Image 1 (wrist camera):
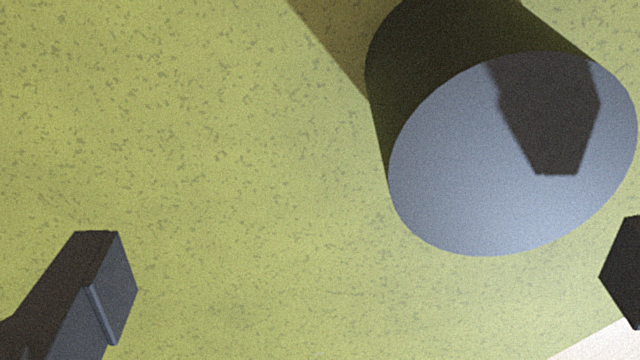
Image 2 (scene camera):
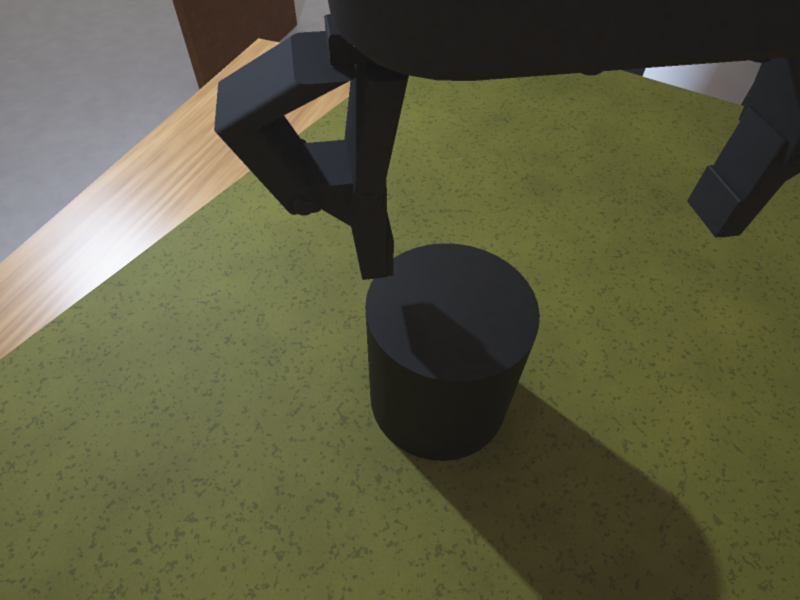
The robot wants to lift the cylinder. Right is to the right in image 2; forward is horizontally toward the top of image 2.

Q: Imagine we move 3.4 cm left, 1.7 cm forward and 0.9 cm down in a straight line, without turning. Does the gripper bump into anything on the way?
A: No.
